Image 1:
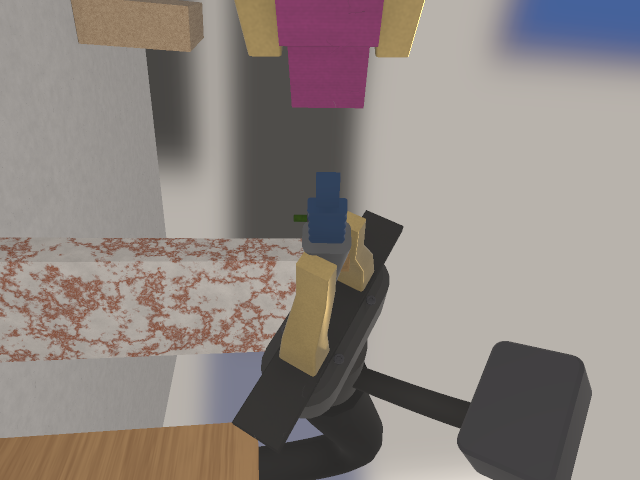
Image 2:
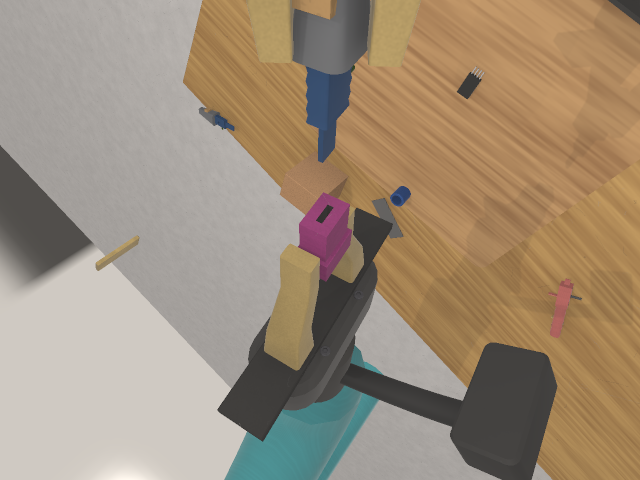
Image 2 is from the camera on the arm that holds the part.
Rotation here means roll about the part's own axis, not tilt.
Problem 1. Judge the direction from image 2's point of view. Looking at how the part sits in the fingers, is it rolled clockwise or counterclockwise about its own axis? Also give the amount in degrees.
28° clockwise
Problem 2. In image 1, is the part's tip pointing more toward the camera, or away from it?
Toward
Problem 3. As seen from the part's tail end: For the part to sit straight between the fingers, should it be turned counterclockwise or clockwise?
Counterclockwise
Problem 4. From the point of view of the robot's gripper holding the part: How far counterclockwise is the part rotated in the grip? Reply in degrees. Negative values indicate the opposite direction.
-28
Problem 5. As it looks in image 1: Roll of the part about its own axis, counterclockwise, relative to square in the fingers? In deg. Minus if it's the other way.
28
